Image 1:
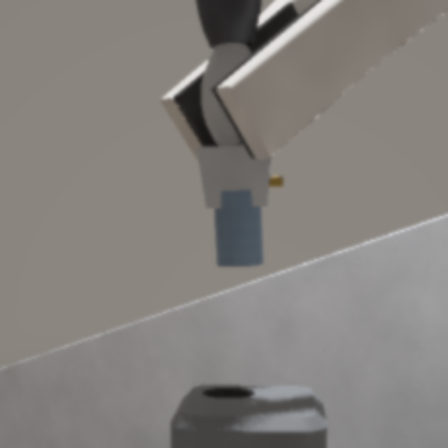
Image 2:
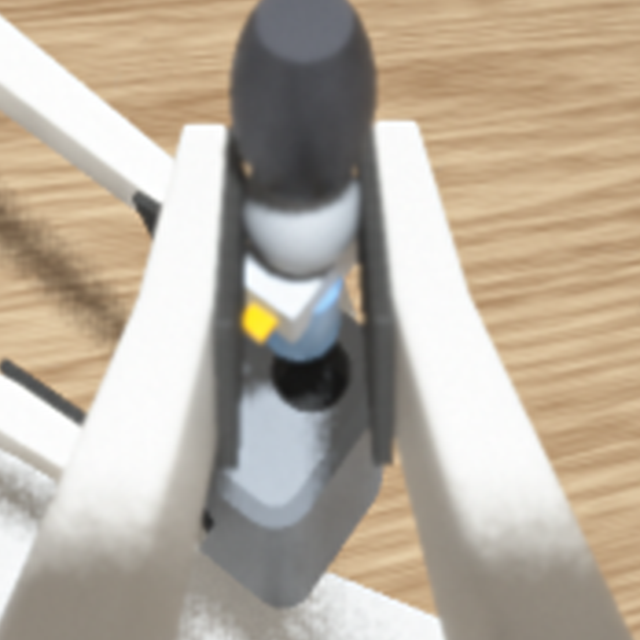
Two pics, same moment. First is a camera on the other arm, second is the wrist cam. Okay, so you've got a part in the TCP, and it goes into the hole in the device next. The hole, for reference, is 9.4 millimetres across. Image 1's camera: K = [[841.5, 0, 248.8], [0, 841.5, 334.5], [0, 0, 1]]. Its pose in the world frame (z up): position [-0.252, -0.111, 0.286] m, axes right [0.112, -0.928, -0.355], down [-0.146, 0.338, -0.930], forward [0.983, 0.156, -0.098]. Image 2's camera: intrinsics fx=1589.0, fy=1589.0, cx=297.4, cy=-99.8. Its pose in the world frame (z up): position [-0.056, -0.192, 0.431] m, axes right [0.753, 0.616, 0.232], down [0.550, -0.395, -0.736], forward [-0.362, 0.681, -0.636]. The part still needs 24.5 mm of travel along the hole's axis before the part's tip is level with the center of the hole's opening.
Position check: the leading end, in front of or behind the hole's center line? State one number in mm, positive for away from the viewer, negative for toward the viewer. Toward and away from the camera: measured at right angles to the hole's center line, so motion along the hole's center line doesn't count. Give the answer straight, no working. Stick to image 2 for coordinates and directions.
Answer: -1.7
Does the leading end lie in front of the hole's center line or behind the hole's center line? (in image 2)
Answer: in front
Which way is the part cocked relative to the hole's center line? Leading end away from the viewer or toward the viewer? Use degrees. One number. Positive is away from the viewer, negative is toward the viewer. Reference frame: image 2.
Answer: -2.8
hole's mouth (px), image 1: (228, 392)
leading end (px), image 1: (240, 265)
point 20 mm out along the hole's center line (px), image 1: (228, 289)
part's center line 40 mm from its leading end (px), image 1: (230, 42)
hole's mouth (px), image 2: (311, 371)
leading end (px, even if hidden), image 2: (299, 322)
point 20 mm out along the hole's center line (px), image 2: (310, 320)
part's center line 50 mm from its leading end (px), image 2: (302, 109)
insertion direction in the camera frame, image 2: [0.01, 0.54, 0.84]
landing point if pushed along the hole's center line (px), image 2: (301, 385)
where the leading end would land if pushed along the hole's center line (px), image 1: (239, 393)
